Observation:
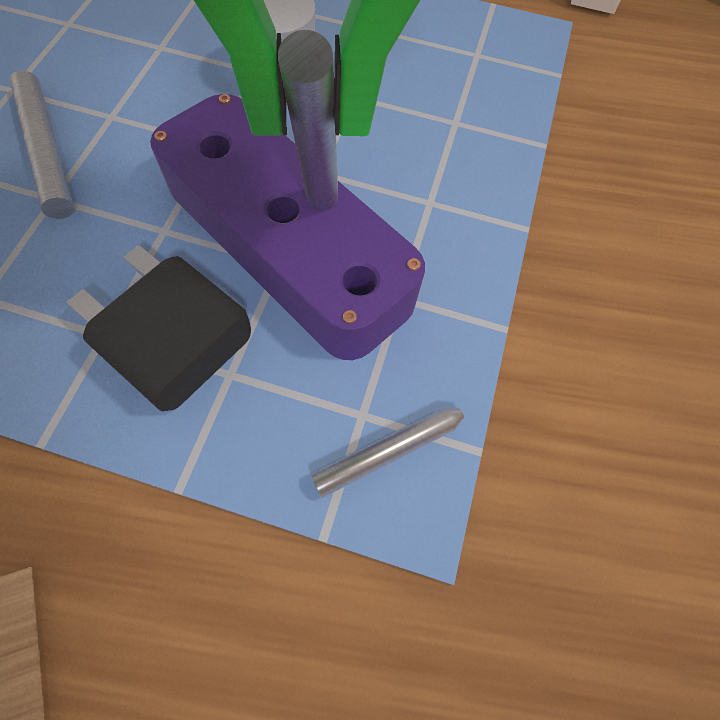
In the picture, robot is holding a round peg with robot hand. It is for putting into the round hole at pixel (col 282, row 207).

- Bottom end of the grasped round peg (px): (322, 195)
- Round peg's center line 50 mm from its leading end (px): (311, 107)
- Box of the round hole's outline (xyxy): [266, 194, 299, 221]
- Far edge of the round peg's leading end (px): (320, 179)
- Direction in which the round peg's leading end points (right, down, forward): [-0.03, 0.06, 1.00]
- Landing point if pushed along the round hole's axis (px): (322, 199)
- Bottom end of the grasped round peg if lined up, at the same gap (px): (282, 203)
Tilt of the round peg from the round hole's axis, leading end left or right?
Right
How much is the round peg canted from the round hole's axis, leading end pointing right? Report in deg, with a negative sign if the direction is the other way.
2.9
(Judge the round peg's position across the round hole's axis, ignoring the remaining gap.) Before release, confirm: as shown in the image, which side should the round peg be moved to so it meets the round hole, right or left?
Left
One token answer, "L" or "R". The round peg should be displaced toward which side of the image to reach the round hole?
L
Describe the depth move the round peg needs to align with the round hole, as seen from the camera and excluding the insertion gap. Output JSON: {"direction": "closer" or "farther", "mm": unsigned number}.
{"direction": "closer", "mm": 2.4}
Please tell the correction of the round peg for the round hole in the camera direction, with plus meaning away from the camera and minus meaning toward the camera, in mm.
-2.4 mm
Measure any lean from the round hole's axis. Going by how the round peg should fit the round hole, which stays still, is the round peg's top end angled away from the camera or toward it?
The top end is angled 20.1 degrees toward the camera.
